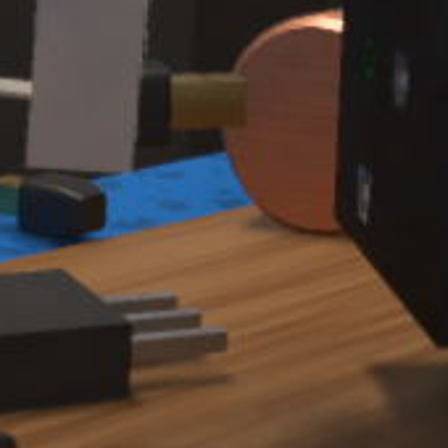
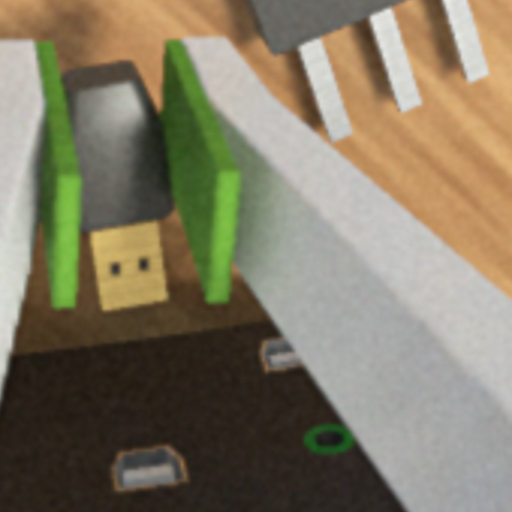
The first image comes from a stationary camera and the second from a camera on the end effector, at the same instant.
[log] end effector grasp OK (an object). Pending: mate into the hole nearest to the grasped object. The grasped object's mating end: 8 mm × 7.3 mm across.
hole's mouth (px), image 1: (400, 81)
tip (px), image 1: (242, 100)
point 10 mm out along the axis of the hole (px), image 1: (338, 81)
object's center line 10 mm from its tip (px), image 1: (177, 102)
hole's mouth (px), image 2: (148, 467)
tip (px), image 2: (131, 293)
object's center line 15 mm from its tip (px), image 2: (116, 186)
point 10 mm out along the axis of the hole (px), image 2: (143, 405)
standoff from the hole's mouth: 25.0 mm
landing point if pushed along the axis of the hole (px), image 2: (144, 454)
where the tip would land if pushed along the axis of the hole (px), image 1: (399, 101)
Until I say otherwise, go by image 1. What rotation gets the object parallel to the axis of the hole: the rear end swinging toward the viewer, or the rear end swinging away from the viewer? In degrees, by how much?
away, 2°
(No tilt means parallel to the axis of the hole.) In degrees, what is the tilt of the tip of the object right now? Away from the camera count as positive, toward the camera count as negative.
+2°
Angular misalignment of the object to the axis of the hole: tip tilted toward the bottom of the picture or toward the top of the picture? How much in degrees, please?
up, 2°
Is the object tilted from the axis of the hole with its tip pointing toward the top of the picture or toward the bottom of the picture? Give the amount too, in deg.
up, 2°
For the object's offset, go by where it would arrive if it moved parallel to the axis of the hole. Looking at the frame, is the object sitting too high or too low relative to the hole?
Too low
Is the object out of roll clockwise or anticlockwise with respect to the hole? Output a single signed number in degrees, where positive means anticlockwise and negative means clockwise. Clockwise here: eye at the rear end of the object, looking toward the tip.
0
